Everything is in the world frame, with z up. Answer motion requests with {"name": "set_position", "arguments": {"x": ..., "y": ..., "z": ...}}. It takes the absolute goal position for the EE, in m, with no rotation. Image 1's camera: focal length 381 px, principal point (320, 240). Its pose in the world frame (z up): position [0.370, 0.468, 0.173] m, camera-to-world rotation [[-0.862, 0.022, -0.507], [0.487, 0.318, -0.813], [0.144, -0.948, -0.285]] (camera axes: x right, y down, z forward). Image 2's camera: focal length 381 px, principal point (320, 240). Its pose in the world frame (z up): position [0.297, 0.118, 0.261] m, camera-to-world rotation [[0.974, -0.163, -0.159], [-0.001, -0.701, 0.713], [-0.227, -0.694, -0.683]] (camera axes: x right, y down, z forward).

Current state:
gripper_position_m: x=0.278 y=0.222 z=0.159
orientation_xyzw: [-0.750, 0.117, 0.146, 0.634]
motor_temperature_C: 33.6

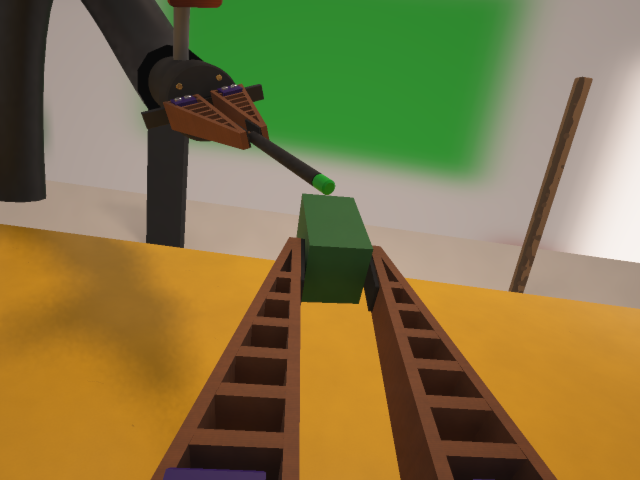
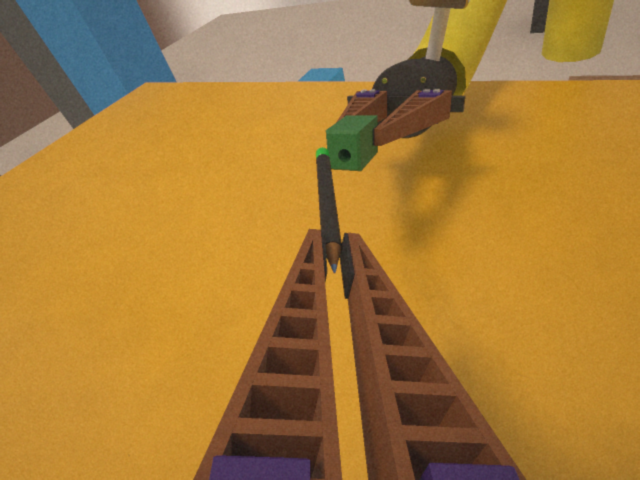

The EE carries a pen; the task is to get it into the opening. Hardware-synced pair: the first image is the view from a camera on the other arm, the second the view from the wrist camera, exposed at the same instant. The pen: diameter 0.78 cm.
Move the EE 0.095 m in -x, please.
{"name": "set_position", "arguments": {"x": 0.183, "y": 0.222, "z": 0.159}}

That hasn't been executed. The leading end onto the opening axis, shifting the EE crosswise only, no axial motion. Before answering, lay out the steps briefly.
Now at x=0.278 y=0.222 z=0.159
Move by x=0.004 y=-0.004 z=-0.008
x: 0.278 + 0.004 = 0.282
y: 0.222 - 0.004 = 0.218
z: 0.159 - 0.008 = 0.151
Final answer: {"name": "set_position", "arguments": {"x": 0.282, "y": 0.218, "z": 0.151}}
